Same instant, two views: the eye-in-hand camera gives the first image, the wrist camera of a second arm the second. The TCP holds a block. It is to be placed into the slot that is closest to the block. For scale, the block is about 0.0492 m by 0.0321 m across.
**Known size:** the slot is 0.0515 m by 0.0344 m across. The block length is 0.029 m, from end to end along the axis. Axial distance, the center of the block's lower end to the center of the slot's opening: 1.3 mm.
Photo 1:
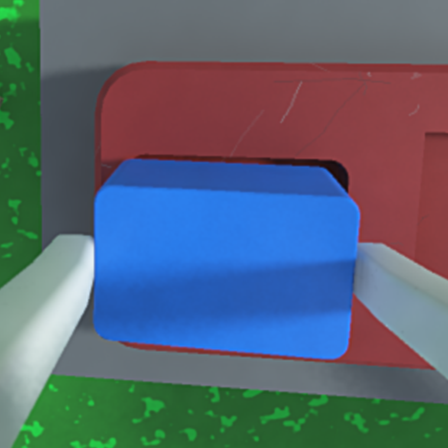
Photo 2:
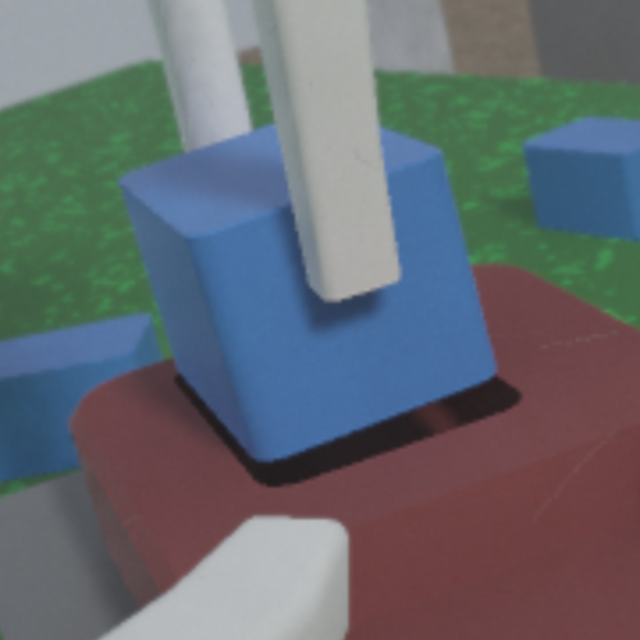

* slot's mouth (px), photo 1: x=233, y=228
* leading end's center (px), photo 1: x=220, y=229
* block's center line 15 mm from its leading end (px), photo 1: x=219, y=249
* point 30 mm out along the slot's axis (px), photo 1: x=240, y=268
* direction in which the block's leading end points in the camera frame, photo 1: [0.15, -0.19, 0.97]
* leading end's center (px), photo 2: x=325, y=370
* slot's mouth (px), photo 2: x=334, y=386
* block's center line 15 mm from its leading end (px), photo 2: x=294, y=264
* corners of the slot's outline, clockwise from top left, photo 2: x=167, y=373, x=389, y=301, x=534, y=401, x=265, y=494
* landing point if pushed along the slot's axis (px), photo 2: x=327, y=379
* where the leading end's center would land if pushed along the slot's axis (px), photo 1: x=219, y=227
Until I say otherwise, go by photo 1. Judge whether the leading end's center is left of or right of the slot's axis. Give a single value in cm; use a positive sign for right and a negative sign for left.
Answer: -0.3
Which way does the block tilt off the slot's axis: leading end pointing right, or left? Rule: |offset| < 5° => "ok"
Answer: ok
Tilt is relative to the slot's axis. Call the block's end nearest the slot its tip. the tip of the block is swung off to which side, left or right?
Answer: right
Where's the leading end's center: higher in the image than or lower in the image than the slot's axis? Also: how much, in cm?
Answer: 0.0 cm
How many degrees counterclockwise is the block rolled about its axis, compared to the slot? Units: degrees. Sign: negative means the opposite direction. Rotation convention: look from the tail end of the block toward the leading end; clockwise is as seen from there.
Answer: 0
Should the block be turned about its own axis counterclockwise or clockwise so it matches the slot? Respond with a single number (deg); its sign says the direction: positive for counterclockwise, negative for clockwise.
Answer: 0
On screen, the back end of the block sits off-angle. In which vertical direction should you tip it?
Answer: Up
